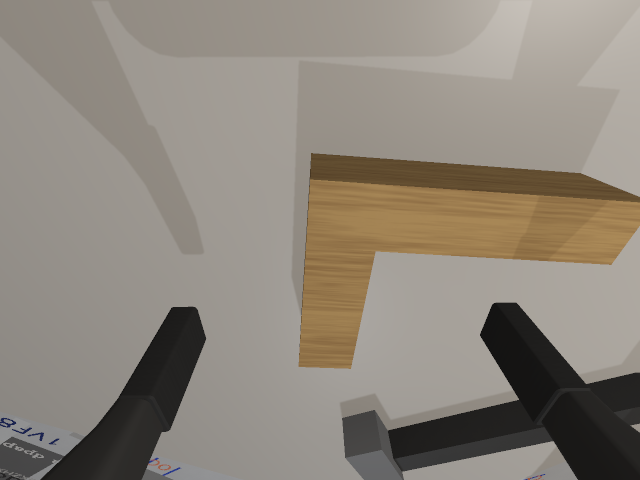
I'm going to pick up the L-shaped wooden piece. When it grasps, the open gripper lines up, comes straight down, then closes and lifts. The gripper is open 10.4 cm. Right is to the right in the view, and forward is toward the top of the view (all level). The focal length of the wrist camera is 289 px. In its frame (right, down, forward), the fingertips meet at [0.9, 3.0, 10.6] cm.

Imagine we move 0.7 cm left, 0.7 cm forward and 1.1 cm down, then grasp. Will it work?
Yes

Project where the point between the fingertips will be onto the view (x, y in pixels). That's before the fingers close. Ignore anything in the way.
[324, 287]

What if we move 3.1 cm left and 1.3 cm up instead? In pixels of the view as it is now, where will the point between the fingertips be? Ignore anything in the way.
[255, 352]

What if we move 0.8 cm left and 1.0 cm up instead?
[324, 343]
